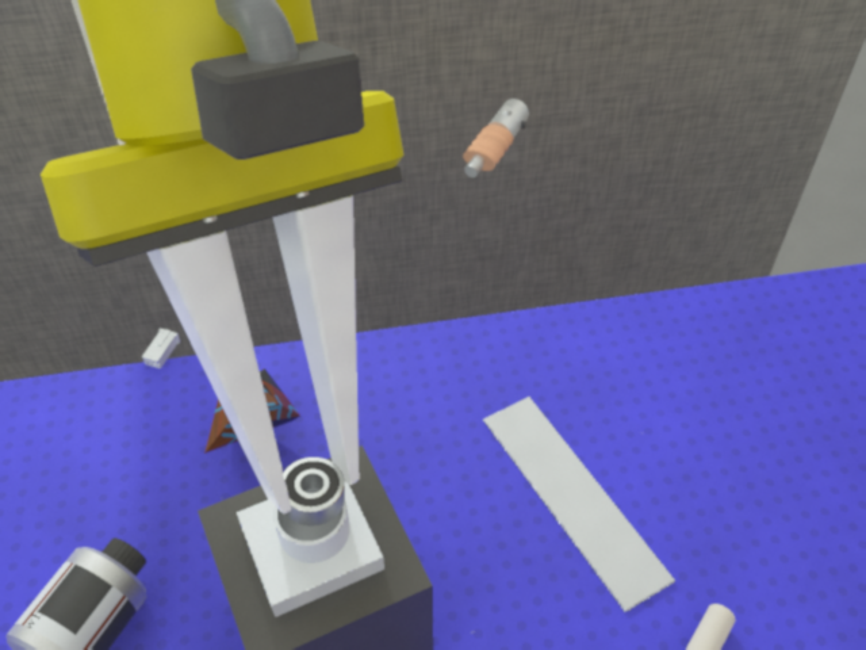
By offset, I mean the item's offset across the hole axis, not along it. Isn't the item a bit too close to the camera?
No
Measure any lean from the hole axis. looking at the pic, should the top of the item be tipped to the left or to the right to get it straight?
left
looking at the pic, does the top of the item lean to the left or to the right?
right
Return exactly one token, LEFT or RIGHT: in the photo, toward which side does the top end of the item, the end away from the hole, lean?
RIGHT
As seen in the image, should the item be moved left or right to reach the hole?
Left
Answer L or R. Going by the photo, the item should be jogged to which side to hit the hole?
L
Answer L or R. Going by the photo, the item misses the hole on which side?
R
